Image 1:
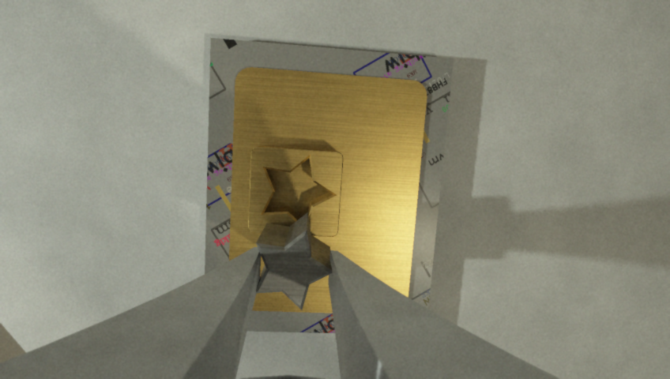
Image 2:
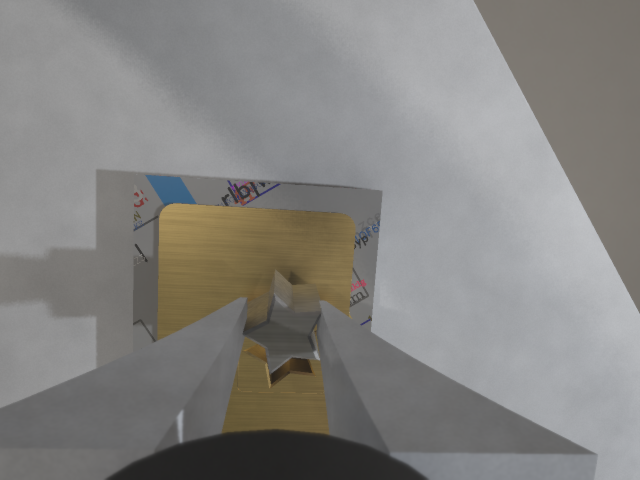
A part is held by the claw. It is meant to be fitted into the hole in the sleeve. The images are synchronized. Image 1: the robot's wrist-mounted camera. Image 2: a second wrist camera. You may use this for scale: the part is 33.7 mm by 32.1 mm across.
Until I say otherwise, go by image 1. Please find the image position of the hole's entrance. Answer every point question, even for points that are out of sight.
(295, 192)

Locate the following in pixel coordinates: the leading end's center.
(294, 244)

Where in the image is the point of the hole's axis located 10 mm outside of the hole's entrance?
(295, 195)

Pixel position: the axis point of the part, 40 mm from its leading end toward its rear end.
(290, 268)

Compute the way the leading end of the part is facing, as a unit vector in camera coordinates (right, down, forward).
[-0.06, -0.11, 0.99]

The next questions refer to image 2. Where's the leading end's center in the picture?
(284, 302)

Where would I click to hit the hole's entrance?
(284, 352)

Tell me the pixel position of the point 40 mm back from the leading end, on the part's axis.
(285, 333)

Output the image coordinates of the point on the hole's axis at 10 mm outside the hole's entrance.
(283, 361)

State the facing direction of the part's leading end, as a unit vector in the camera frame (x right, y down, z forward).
[-0.10, -0.16, 0.98]

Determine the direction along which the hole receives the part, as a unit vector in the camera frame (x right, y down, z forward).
[-0.08, -0.14, 0.99]

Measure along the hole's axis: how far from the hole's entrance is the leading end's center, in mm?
0.6 mm

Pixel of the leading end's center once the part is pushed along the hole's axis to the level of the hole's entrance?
(284, 302)

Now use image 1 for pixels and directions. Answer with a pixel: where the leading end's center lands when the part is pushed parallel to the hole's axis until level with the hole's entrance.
(294, 244)

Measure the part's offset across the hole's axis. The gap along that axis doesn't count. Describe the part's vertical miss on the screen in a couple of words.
Too far down

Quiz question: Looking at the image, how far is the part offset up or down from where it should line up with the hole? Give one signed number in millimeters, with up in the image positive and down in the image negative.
-26.2 mm

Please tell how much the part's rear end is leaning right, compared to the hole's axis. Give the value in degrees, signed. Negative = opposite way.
-1

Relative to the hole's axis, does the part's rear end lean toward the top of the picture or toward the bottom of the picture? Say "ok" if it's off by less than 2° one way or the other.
ok

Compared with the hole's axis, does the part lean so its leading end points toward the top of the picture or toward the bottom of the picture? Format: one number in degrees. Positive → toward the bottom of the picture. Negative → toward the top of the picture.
1

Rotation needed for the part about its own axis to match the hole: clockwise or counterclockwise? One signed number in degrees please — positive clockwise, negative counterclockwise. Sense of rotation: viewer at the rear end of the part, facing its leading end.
0
